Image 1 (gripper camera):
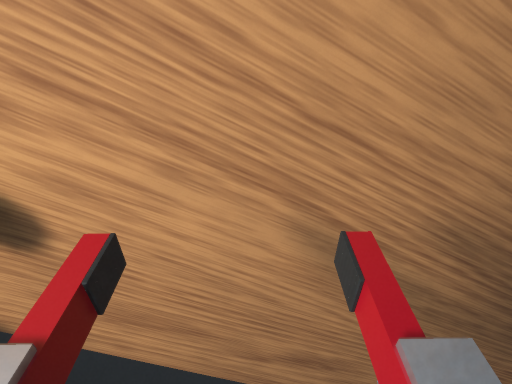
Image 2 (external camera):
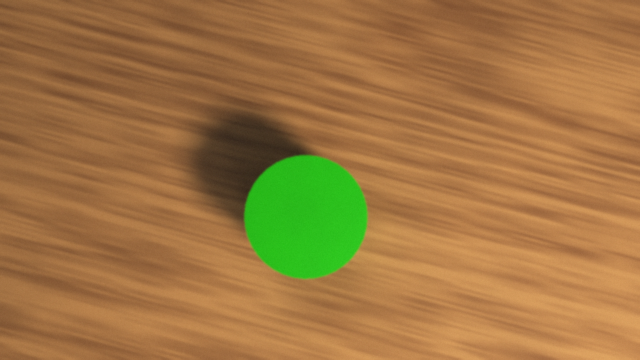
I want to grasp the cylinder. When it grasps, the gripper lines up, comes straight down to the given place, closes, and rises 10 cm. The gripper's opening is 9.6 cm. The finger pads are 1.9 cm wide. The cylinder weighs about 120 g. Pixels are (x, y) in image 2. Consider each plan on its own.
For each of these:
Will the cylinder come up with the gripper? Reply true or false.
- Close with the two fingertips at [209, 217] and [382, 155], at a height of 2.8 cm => true
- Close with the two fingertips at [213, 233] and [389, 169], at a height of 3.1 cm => true
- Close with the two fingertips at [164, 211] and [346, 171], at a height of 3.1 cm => false
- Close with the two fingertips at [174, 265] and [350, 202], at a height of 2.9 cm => false
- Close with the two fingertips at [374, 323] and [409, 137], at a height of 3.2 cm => false
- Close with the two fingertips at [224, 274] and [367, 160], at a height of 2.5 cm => true
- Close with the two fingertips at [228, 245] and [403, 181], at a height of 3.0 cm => true
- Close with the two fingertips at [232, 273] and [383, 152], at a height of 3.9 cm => true
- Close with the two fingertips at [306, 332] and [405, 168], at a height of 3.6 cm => false
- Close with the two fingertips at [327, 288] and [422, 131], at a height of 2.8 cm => false
